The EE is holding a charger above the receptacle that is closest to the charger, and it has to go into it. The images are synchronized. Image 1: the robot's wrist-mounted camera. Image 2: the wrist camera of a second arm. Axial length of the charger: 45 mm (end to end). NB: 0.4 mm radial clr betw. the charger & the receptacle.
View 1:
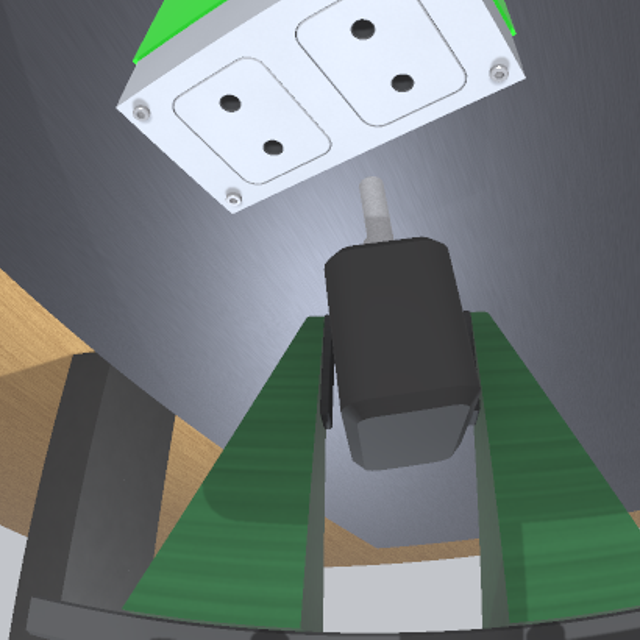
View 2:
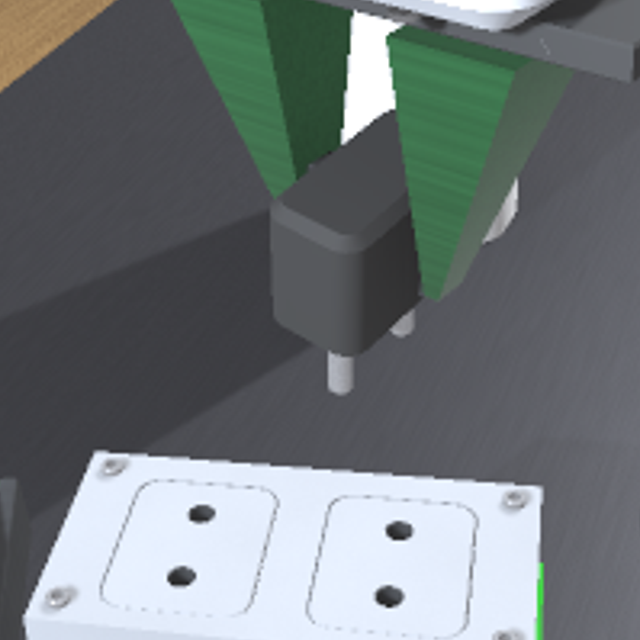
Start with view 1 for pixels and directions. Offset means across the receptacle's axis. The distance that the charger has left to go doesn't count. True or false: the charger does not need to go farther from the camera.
True
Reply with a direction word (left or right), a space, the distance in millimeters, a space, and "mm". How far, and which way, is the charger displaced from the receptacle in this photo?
left 3.0 mm
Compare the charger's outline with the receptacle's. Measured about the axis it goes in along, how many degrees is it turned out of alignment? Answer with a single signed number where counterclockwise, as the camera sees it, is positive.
-30 degrees
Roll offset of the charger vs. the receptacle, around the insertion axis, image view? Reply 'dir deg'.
cw 30
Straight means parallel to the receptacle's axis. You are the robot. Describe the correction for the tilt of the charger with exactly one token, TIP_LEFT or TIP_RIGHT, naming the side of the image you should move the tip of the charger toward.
TIP_RIGHT
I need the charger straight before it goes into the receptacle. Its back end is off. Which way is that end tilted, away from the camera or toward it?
Away from the camera.
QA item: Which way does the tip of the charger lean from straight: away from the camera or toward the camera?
The tip leans 7° toward the camera.
